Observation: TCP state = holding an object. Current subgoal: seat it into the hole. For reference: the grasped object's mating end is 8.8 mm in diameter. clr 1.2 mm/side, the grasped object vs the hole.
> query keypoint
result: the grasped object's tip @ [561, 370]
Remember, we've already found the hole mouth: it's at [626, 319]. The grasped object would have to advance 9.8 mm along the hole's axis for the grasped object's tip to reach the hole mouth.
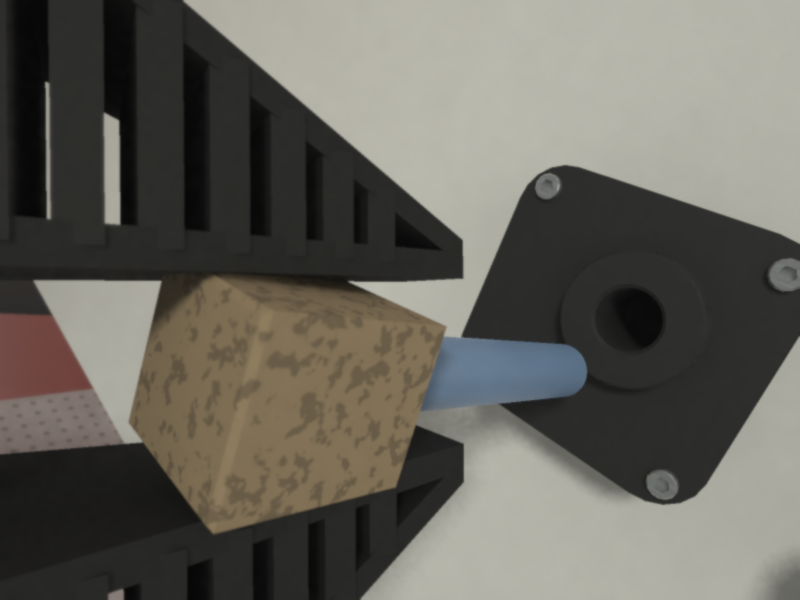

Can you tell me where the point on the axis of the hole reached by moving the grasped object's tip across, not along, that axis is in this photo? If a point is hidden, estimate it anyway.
[609, 321]
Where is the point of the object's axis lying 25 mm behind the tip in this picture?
[479, 371]
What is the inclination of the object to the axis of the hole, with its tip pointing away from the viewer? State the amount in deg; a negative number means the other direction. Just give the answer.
-2
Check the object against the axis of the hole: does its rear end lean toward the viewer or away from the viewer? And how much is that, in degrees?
2 deg away
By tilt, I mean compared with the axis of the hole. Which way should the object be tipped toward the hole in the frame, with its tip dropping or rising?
rising
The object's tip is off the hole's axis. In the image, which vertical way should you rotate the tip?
Up
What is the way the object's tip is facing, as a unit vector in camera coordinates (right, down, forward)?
[0.67, 0.09, 0.74]
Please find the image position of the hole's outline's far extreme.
[595, 327]
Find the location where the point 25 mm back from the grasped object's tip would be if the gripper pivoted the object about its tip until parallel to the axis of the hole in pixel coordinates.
[488, 390]
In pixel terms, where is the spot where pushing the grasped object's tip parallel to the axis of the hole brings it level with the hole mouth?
[581, 364]
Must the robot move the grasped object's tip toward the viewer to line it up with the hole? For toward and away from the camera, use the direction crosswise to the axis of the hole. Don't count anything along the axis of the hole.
yes
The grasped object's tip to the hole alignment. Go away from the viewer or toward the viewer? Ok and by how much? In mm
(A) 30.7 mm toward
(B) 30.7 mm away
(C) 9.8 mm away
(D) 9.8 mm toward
D
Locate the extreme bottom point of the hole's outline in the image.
[635, 351]
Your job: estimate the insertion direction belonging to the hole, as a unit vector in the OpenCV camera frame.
[0.62, 0.00, 0.78]
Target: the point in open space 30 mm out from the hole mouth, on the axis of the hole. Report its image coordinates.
[560, 327]
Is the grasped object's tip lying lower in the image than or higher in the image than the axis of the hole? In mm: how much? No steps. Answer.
6.1 mm lower
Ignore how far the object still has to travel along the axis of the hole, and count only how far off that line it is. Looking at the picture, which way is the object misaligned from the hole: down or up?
Down
